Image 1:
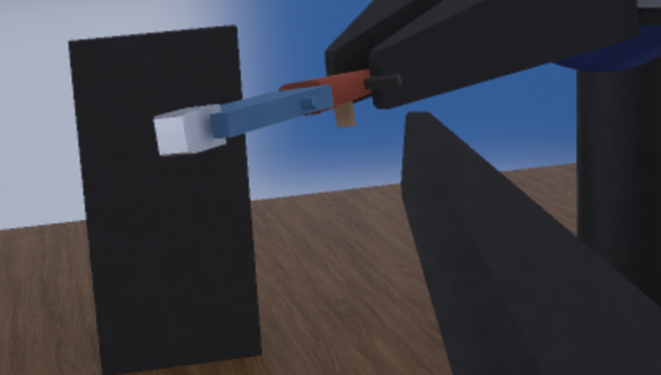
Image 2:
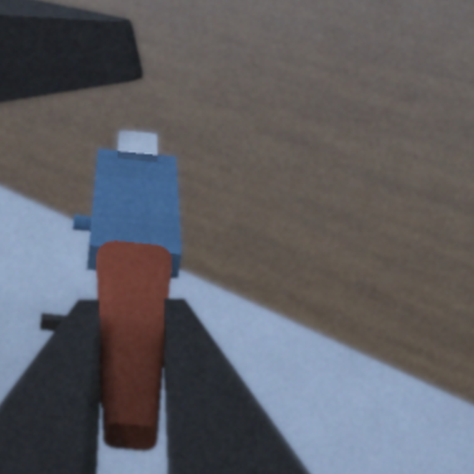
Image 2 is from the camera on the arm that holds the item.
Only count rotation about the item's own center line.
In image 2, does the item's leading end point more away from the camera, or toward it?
away

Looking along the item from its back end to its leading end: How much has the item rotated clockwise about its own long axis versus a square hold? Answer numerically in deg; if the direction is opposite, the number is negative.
7.1
